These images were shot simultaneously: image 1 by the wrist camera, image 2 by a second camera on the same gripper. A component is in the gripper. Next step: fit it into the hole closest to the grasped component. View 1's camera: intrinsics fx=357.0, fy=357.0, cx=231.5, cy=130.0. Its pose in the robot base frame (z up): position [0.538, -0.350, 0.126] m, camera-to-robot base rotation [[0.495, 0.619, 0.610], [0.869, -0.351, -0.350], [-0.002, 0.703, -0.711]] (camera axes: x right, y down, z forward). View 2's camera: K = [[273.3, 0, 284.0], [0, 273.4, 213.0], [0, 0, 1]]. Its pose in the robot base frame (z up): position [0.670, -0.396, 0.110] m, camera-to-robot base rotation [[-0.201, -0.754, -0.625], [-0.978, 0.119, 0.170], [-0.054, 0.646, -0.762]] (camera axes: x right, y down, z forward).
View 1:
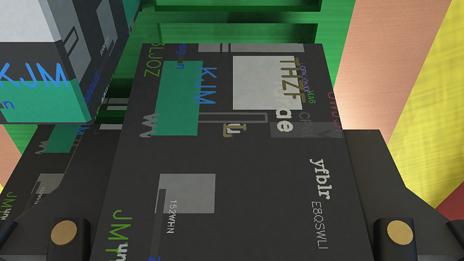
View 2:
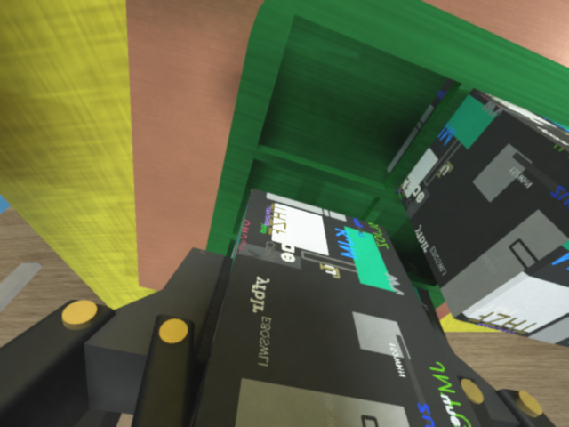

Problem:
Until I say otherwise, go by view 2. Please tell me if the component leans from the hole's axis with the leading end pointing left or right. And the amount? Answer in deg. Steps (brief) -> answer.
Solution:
Leading end at (301, 247)
50 mm back along its center line: (310, 399)
If it were straight, that would be at (299, 409)
The difference has a component of 9.9 px right
At about 4.54 px/mm, that's 9.9 / 4.54 = 2.2 mm
Its rear end leans asin(2.2 / 50) = 3° that way, so its leading end points left
So: left, 3°
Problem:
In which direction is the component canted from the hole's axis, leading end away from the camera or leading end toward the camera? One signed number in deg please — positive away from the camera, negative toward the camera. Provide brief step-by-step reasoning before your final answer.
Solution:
If it were straight, the component would be seen about 47° from end-on
It's seen about 40° from end-on
Its rear end leans 47 - 40 = 7° toward the camera, so its leading end points away from the camera
So: 7
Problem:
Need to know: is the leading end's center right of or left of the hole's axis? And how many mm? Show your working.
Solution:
Leading end at (301, 247), hole at (300, 217)
Gap along the axis ≈ 12.4 mm
Pushed straight in, it lands at (301, 224)
Its miss has a component of 0.6 px right
Scale that way ≈ 2.52 px/mm
Offset = 0.6 / 2.52 = 0.2 mm
So: right, 0.2 mm
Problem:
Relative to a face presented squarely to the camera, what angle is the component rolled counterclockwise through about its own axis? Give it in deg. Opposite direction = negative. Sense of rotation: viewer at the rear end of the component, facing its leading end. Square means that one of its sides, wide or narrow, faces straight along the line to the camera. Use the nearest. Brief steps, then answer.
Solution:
Across its leading end, its midline runs from (241, 231) to (356, 261)
Square to the camera, that would run from (240, 250) to (363, 243)
So it's rolled about 23° clockwise
So: -23
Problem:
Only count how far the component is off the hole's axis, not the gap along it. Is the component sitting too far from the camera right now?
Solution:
Yes
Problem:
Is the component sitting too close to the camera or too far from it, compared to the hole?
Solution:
Too far
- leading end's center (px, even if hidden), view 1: (232, 90)
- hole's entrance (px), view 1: (236, 75)
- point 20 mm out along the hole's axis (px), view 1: (237, 115)
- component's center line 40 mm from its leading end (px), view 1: (231, 214)
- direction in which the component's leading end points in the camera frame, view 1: [0.00, -0.79, 0.62]
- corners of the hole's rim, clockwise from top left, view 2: (253, 158), (380, 198), (336, 260), (232, 233)
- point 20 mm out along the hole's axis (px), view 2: (300, 256)
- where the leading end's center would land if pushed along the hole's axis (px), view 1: (232, 66)
